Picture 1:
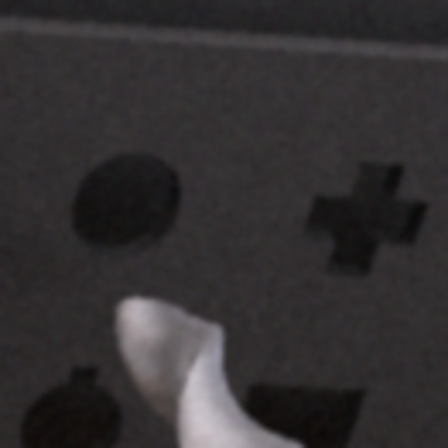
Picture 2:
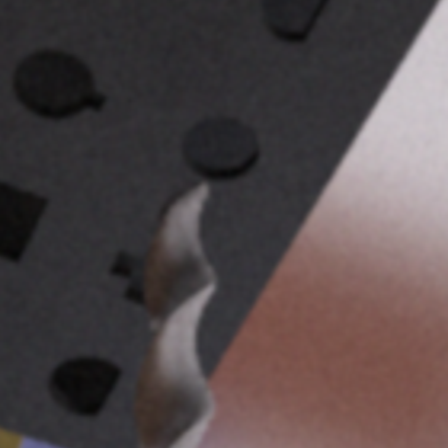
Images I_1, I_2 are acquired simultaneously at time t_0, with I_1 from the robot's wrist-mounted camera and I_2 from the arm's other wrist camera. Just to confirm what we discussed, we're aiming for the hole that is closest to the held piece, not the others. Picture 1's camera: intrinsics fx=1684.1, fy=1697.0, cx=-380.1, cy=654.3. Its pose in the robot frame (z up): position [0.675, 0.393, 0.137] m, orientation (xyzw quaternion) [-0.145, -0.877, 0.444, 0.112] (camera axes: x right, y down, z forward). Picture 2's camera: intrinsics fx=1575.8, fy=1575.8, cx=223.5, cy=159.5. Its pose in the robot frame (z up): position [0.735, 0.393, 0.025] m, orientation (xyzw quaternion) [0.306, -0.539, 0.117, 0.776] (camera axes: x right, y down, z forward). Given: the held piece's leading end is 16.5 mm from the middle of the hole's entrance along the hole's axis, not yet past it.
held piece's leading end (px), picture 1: (157, 322)
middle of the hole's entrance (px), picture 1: (126, 206)
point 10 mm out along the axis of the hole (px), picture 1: (152, 243)
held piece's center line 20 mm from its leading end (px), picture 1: (216, 420)
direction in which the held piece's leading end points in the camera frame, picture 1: [0.00, -0.58, 0.81]
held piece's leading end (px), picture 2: (183, 204)
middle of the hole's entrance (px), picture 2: (220, 149)
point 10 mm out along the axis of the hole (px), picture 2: (220, 189)
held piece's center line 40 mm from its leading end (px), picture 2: (175, 407)
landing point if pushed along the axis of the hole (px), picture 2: (186, 136)
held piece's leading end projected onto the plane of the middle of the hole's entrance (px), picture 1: (114, 255)
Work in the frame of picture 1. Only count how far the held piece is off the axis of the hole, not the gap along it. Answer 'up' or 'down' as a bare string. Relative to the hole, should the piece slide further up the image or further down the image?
up
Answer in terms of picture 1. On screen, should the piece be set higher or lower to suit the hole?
higher
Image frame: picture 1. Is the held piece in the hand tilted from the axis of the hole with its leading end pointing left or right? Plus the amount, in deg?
right, 0.9°
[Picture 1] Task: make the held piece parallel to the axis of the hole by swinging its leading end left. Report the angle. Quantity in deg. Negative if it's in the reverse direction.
0.9
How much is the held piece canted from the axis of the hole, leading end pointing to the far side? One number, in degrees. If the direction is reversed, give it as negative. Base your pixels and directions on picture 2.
0.8
